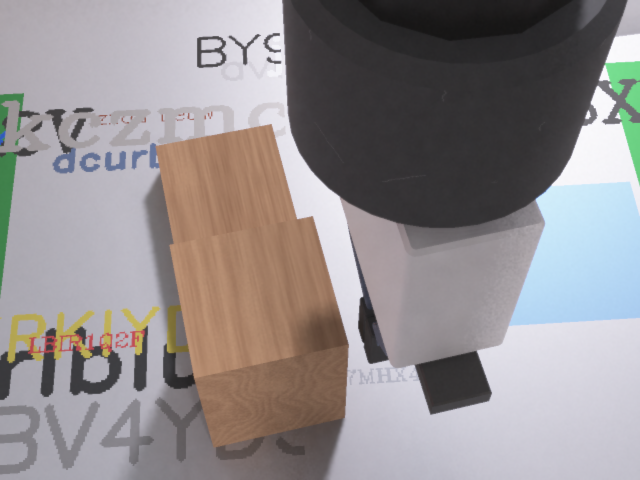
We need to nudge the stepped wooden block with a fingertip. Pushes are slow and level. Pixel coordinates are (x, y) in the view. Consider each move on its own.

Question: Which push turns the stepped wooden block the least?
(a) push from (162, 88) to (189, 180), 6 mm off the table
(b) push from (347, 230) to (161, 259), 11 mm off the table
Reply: (a)

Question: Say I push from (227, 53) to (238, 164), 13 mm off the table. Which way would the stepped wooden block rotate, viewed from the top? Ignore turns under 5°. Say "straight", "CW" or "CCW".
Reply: straight

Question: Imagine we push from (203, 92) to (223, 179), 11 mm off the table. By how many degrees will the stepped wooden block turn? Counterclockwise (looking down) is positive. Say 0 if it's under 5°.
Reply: 0
